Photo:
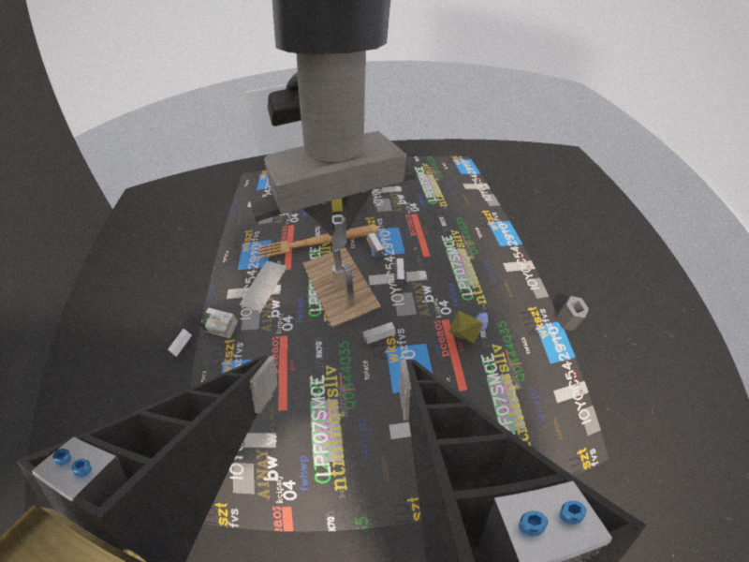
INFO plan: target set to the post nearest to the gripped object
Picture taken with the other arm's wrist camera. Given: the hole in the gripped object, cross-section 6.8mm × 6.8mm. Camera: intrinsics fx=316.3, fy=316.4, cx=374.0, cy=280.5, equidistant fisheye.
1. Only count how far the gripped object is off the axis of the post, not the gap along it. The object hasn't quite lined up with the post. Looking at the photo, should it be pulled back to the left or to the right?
It should be pulled back to the left.

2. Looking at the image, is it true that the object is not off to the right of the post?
No

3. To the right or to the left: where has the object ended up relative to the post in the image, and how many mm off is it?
To the right, 3.7 mm

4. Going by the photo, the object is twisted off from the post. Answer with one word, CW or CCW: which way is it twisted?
CW

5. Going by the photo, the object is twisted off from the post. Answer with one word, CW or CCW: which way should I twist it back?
CCW
